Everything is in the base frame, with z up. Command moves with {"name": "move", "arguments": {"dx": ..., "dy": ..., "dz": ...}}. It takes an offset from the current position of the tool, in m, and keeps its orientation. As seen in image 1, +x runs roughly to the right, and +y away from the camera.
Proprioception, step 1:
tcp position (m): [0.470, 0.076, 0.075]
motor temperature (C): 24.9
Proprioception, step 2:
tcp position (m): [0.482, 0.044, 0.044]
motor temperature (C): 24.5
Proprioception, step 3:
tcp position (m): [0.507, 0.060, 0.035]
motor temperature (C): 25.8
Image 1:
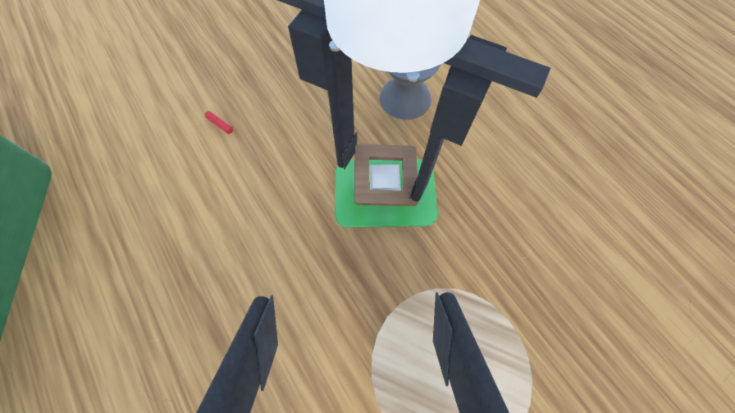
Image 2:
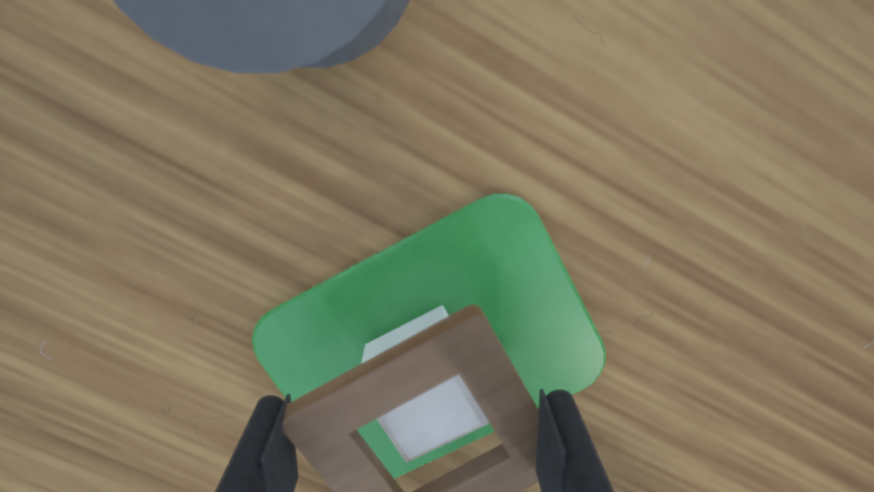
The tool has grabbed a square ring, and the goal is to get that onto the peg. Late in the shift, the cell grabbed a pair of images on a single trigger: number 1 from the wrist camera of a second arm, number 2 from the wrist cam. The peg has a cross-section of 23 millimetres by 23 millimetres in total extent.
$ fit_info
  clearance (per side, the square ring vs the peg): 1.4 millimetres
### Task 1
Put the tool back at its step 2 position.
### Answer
{"name": "move", "arguments": {"dx": -0.025, "dy": -0.016, "dz": 0.009}}
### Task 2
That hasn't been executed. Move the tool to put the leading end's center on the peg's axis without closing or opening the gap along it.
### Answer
{"name": "move", "arguments": {"dx": 0.000, "dy": 0.002, "dz": 0.000}}
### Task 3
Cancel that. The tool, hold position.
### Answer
{"name": "move", "arguments": {"dx": 0.000, "dy": 0.000, "dz": 0.000}}
